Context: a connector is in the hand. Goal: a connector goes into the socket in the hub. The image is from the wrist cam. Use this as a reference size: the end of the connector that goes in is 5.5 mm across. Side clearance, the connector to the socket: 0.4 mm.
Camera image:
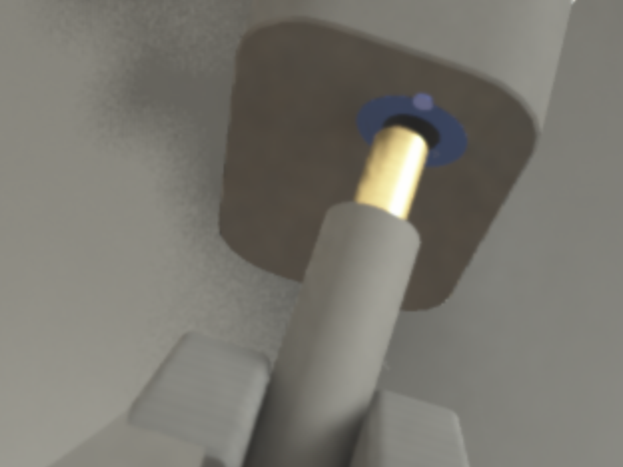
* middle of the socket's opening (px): [411, 132]
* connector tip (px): [403, 138]
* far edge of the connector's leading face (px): [400, 149]
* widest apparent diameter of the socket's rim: 60 px
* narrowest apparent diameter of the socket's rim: 34 px
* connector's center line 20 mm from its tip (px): [346, 310]
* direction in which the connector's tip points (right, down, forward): [0.28, -0.91, 0.32]
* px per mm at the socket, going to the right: 9.6
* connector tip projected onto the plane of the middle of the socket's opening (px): [410, 113]
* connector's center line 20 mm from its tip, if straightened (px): [354, 312]
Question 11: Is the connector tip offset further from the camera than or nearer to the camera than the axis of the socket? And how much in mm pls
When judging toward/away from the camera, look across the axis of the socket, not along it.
3.1 mm nearer
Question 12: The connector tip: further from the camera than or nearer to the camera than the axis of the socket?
nearer
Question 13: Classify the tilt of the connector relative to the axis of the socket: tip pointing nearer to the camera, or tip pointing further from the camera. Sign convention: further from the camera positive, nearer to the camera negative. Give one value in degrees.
0
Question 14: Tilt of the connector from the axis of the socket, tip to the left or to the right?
right
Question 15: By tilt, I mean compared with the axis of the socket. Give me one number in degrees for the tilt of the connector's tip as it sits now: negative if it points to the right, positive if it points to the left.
-2°
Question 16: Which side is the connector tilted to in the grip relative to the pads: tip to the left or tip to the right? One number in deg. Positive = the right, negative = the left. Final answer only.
+2
